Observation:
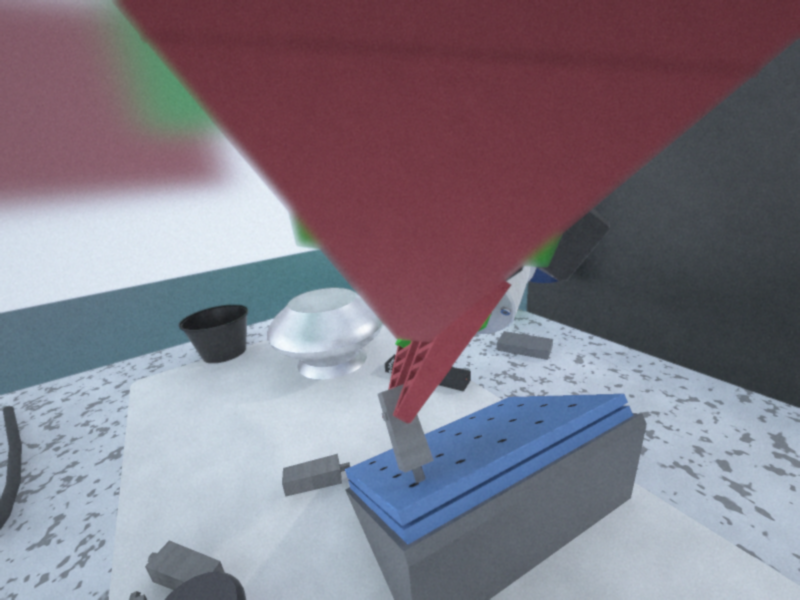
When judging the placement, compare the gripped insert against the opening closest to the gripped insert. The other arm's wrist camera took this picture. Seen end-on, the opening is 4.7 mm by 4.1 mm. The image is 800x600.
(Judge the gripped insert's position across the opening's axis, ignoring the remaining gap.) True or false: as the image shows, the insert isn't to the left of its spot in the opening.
True
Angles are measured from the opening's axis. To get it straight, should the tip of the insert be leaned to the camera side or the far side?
Lean it 5° to the far side.
